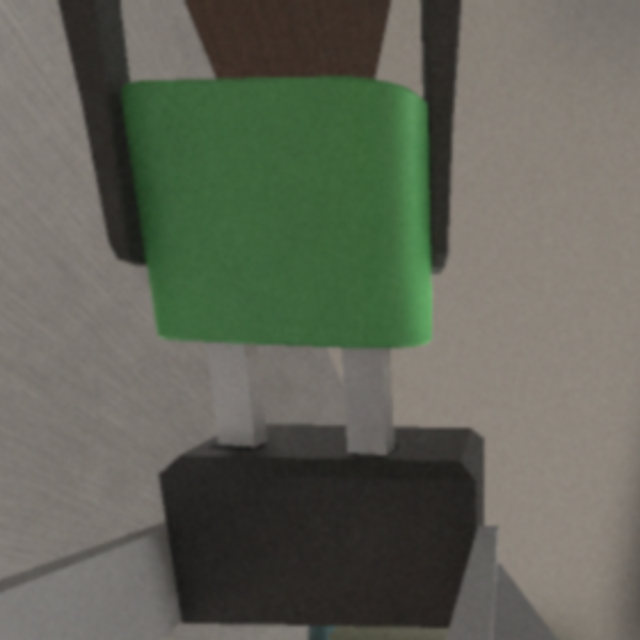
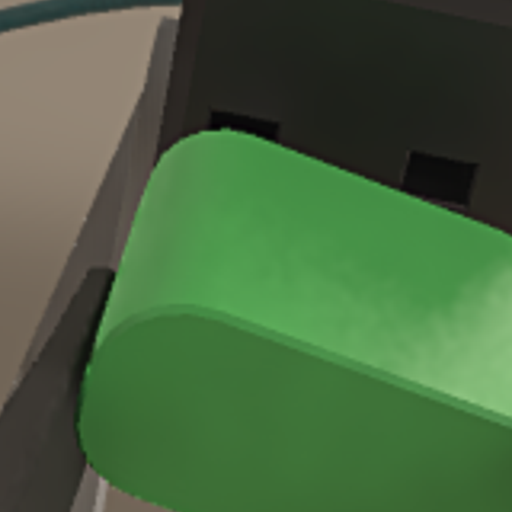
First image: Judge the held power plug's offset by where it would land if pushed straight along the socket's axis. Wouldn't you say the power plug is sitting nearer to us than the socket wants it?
Yes
